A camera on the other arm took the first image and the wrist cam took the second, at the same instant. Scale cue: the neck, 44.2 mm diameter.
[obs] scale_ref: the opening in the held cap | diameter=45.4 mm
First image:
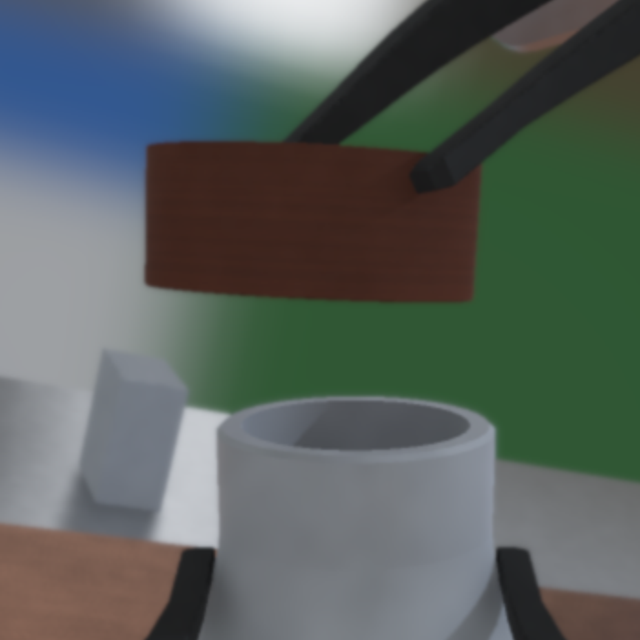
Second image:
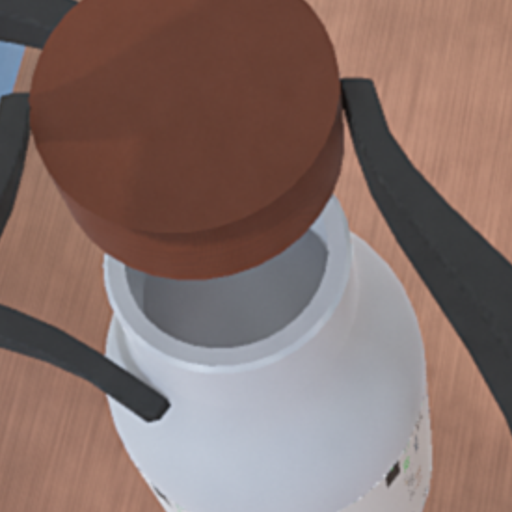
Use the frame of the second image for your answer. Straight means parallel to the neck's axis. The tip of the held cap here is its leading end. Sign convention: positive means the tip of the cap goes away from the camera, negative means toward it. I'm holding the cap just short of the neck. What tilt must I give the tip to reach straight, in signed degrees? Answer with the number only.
-5.2

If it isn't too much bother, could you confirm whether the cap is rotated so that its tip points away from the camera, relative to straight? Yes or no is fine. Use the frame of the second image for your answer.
Yes

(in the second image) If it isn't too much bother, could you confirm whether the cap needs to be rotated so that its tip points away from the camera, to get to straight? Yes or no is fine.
No

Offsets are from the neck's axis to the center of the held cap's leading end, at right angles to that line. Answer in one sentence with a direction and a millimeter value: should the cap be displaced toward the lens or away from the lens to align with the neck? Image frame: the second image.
It should be displaced 9 mm toward the lens.

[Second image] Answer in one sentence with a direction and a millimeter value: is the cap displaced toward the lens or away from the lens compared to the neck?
It is displaced 9 mm away from the lens.
